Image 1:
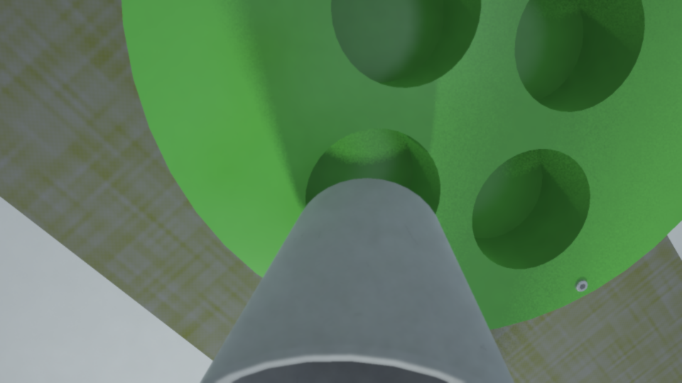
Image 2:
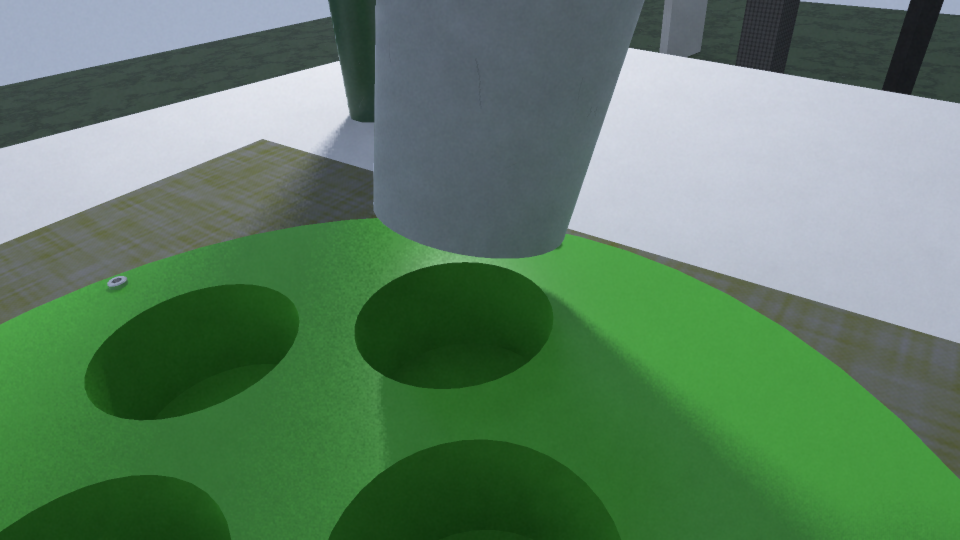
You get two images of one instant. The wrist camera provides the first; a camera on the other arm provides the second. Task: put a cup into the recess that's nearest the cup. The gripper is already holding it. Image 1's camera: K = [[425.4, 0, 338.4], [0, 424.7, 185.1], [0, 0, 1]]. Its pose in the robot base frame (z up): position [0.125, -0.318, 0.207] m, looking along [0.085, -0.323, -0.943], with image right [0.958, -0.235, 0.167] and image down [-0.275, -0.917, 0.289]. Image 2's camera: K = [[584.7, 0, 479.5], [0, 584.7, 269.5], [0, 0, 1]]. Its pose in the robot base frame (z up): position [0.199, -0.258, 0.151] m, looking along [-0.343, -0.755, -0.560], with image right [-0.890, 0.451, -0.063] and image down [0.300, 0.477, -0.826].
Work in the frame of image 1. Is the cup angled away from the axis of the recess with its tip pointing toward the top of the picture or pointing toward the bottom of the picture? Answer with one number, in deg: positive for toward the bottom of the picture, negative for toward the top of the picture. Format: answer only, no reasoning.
-5
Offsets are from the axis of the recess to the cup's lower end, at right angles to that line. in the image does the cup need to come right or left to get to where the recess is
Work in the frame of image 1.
right
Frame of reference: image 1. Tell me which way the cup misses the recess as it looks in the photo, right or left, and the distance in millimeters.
Left, 9.0 millimeters
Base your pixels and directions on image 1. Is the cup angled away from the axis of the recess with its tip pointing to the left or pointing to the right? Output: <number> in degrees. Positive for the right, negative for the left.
15
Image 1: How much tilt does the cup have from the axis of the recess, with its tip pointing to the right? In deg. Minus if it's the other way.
15
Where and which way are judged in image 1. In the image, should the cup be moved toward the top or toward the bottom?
Top
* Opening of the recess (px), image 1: [374, 197]
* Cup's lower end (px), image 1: [367, 248]
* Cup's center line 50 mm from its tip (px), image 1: [362, 350]
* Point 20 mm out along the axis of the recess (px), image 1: [388, 214]
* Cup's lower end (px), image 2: [470, 216]
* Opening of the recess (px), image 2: [453, 316]
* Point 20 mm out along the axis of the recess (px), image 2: [447, 258]
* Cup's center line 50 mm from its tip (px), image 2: [502, 25]
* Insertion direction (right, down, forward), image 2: [0.06, 0.83, 0.56]
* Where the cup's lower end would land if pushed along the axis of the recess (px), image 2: [476, 291]
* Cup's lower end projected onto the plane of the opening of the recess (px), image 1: [353, 221]
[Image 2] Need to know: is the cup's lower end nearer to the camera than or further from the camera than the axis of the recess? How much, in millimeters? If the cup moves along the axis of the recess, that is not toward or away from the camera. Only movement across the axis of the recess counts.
Further, 11.2 mm
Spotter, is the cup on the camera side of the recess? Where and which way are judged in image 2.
No
